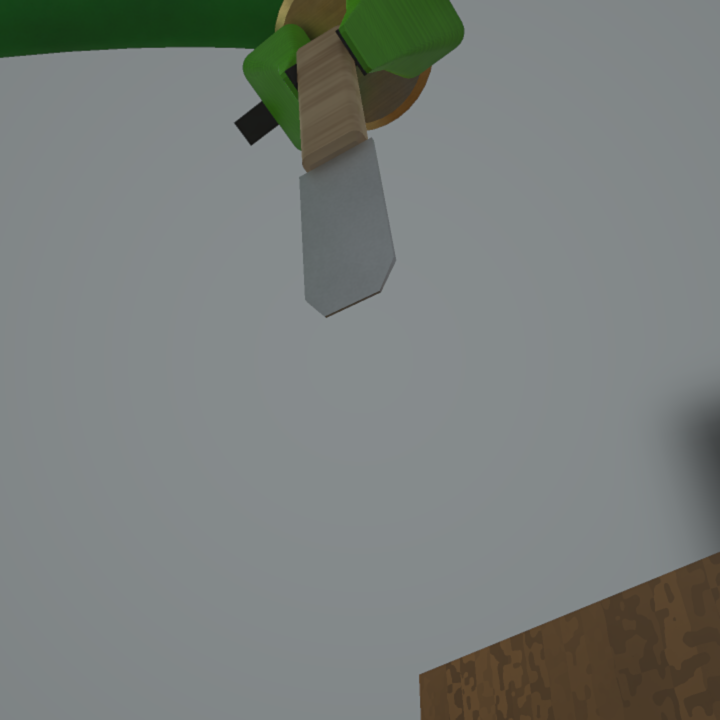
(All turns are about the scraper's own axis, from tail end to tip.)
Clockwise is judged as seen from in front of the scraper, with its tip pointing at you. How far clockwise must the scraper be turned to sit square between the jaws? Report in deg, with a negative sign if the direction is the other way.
-6

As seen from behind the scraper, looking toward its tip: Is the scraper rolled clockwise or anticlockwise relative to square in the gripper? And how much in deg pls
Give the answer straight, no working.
6° anticlockwise

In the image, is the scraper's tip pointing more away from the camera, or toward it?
Toward
